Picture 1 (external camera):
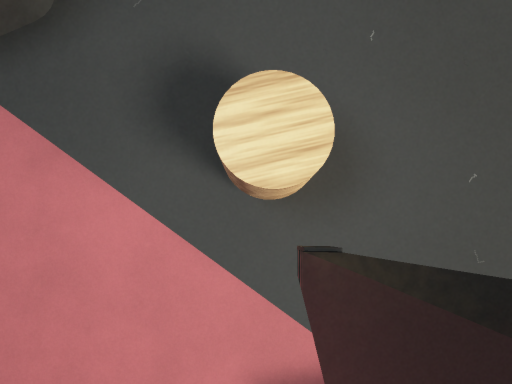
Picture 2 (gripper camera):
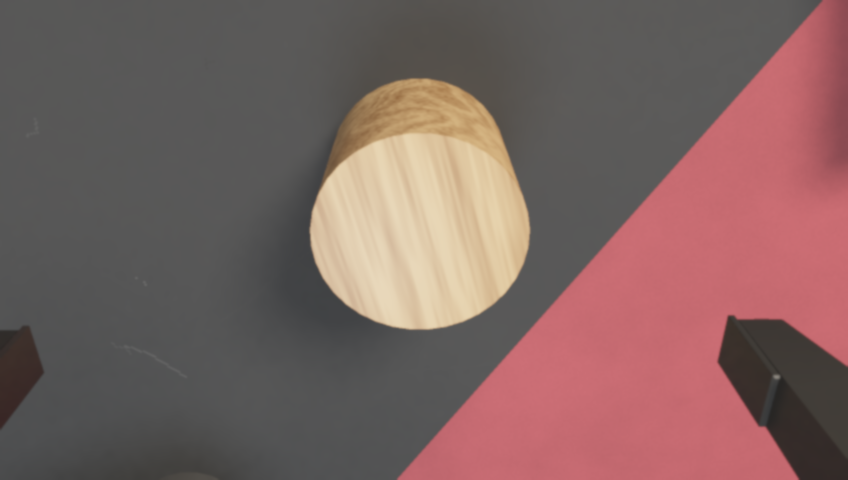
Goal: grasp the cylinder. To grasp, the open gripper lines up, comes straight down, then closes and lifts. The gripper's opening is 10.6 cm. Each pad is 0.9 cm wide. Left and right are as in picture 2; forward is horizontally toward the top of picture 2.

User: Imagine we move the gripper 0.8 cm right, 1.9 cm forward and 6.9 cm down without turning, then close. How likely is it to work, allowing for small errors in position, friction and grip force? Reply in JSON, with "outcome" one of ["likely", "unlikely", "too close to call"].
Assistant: {"outcome": "unlikely"}
